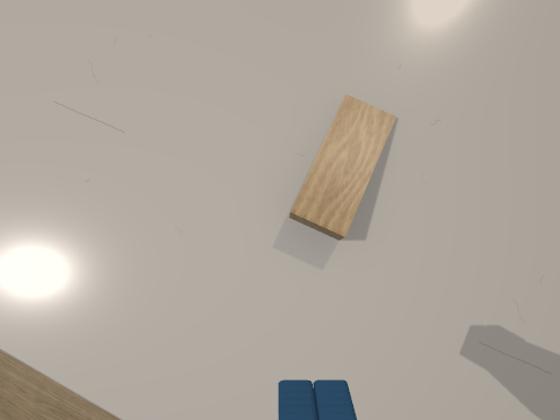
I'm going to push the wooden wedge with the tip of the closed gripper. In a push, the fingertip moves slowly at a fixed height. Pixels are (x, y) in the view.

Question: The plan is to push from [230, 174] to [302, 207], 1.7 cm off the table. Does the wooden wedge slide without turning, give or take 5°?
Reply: No.
